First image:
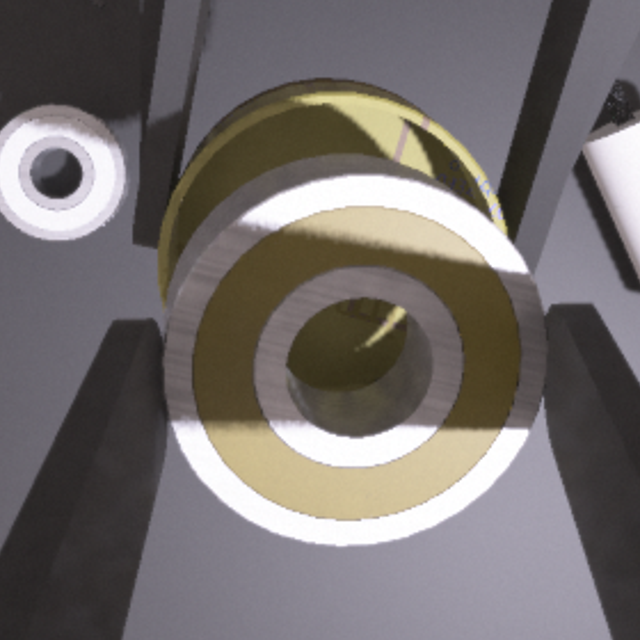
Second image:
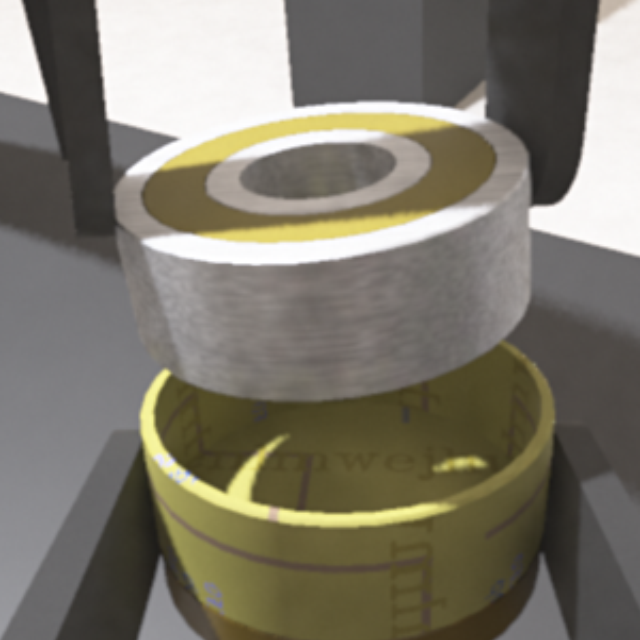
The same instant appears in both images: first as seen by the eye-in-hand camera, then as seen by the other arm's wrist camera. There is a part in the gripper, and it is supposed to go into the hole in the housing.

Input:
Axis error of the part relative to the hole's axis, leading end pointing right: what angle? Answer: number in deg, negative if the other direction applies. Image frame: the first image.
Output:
-4.3
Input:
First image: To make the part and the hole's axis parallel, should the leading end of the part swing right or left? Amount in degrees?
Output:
4.3 degrees right
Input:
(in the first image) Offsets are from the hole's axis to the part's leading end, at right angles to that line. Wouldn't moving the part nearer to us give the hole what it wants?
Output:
Yes
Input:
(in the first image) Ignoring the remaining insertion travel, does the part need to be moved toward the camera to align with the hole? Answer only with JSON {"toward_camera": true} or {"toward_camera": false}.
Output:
{"toward_camera": true}
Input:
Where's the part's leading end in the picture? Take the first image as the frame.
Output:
[341, 329]
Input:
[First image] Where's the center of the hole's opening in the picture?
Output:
[334, 270]
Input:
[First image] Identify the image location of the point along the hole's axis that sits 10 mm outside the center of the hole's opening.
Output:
[339, 289]
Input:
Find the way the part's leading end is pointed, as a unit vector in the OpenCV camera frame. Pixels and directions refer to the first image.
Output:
[-0.14, -0.26, 0.95]
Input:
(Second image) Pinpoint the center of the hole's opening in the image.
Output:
[346, 395]
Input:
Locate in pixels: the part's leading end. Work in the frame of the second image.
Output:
[332, 294]
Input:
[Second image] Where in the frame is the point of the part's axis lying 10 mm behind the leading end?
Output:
[323, 216]
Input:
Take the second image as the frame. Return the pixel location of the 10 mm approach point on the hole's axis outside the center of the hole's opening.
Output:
[344, 321]
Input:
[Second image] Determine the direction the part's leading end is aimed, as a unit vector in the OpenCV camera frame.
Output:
[0.10, 0.83, 0.55]
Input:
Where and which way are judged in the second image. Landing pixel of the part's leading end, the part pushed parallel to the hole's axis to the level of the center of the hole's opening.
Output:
[335, 374]
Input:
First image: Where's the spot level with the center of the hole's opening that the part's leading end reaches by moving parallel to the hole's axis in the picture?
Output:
[336, 305]
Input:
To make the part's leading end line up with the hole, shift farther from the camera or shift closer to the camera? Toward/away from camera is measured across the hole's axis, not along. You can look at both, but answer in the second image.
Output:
Closer
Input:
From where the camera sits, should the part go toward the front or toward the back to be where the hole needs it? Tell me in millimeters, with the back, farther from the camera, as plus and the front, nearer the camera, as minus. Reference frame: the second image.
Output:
-5 mm
